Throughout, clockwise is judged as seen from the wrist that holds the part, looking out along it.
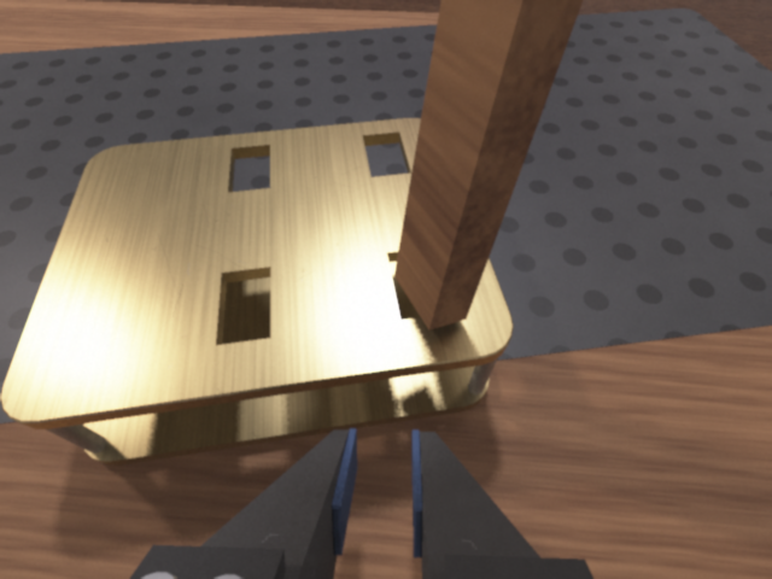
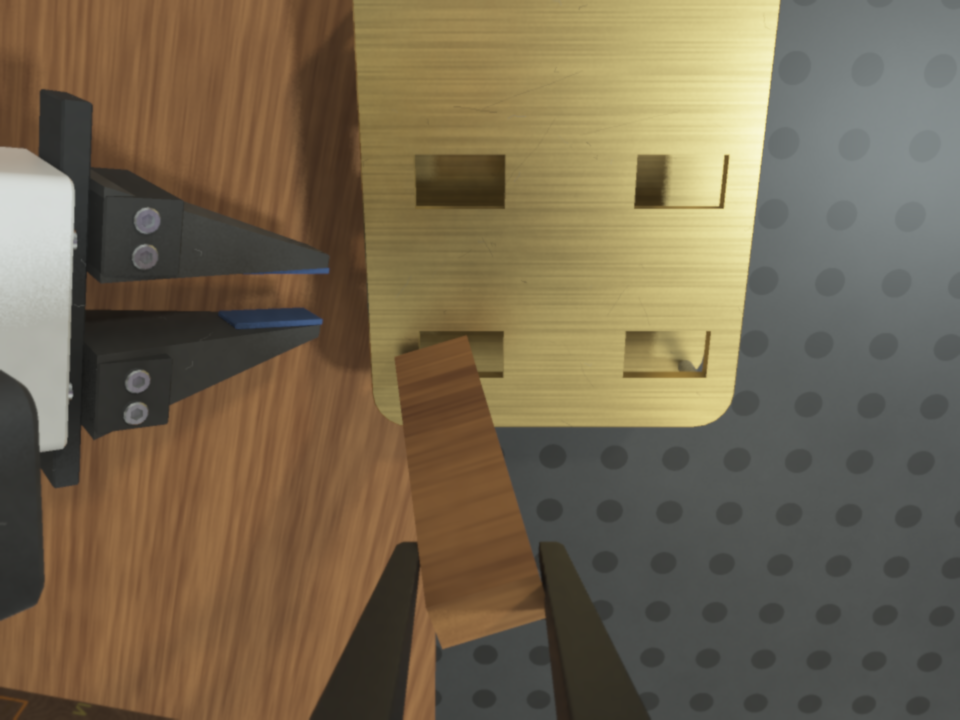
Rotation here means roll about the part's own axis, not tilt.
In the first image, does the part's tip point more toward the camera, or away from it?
Away
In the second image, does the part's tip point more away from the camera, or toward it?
Away
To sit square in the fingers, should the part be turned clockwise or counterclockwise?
Clockwise
